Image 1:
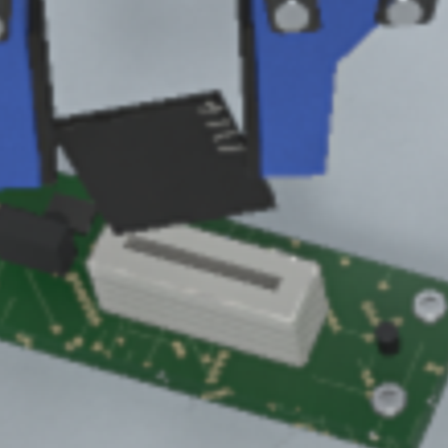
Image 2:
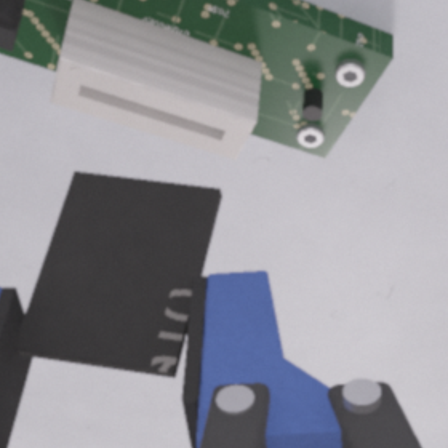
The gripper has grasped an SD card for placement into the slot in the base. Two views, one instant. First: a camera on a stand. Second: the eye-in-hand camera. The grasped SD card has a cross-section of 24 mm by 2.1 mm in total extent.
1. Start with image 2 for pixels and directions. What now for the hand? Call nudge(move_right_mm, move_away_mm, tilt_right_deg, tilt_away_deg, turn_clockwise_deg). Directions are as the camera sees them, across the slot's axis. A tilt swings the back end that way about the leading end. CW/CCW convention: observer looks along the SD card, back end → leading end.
nudge(-1.0, -0.5, 6, -5, 25)
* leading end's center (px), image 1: (195, 217)
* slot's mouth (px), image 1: (202, 262)
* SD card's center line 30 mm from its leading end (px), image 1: (138, 116)
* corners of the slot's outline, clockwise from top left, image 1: (129, 233), (283, 277), (276, 291), (122, 247)
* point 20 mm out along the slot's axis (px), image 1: (183, 190)
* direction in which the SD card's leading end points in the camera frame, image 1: [0.11, 0.39, 0.91]
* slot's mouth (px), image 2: (153, 113)
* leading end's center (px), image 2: (148, 182)
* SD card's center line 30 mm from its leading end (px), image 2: (97, 351)
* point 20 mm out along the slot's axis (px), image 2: (137, 210)
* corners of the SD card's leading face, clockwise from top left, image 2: (74, 170), (221, 187), (222, 195), (78, 178)
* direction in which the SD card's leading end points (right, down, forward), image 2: [0.18, -0.90, 0.40]
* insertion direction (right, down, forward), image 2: [0.05, -0.88, 0.46]
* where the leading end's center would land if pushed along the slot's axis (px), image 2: (158, 117)
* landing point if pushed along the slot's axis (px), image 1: (208, 266)
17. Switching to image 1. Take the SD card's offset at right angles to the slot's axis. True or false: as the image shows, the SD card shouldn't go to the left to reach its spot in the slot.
False
